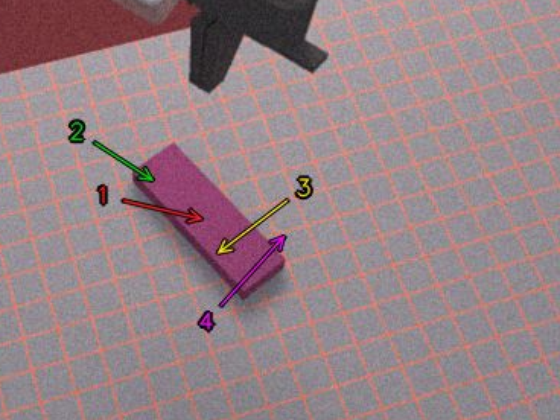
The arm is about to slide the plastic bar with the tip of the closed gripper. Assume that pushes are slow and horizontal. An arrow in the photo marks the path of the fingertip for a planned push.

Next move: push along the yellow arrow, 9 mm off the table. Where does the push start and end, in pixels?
From (287, 200) to (219, 252)

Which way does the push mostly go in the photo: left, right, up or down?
left

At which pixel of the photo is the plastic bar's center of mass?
(207, 219)

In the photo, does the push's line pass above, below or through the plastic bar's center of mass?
Below it

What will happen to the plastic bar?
It slides, and turns clockwise by about 30° (seen from above).
